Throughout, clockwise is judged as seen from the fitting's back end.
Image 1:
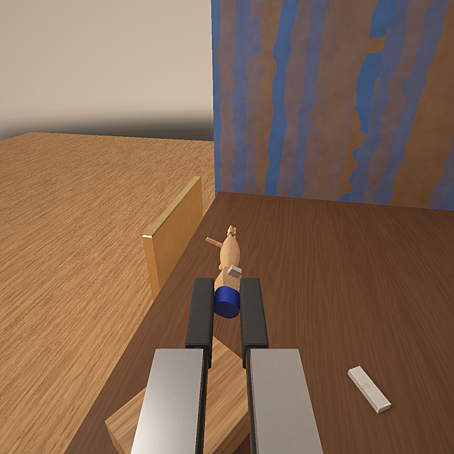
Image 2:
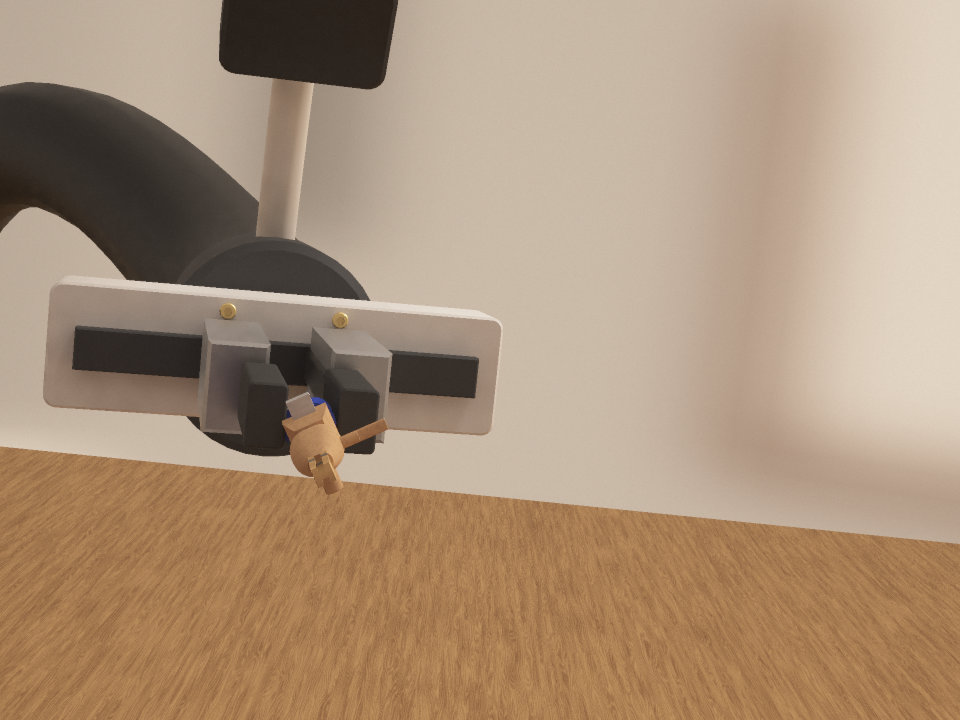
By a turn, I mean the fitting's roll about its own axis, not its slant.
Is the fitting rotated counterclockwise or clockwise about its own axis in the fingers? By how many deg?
Clockwise, 28 deg
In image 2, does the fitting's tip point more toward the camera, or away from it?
Toward
